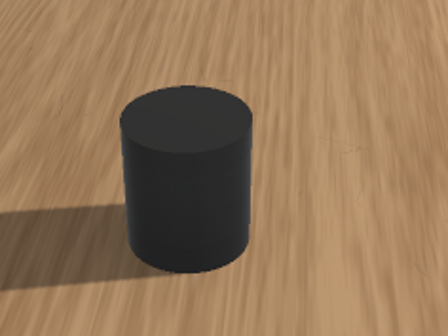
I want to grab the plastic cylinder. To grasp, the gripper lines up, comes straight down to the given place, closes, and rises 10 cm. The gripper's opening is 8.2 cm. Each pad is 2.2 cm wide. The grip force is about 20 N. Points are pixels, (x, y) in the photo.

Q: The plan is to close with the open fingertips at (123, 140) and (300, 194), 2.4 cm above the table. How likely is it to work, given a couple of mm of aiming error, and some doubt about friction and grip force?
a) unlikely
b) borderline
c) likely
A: c
